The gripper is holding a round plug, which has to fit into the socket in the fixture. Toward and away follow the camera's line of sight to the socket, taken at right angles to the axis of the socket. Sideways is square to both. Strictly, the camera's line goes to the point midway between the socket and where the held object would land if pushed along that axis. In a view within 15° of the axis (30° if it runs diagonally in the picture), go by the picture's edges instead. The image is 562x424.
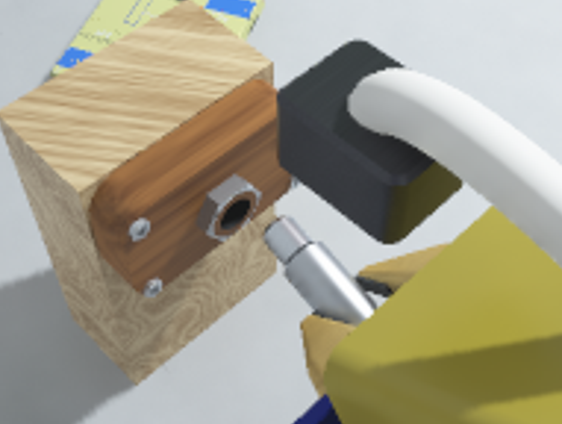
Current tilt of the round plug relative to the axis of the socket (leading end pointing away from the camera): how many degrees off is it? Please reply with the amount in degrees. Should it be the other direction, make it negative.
-5
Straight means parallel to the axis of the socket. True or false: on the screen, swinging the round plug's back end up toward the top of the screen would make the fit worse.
False
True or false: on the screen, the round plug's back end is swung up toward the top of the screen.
False
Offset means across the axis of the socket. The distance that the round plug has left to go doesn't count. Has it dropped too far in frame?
No
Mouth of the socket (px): (235, 214)
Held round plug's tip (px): (274, 225)
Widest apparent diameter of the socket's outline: 40 px
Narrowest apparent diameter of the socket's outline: 18 px
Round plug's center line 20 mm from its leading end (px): (316, 274)
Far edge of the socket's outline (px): (242, 220)
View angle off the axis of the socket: 63 degrees
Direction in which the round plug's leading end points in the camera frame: [-0.64, -0.70, 0.32]
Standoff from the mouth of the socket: 13 mm
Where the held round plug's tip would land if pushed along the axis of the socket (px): (246, 201)
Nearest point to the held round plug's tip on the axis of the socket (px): (263, 238)
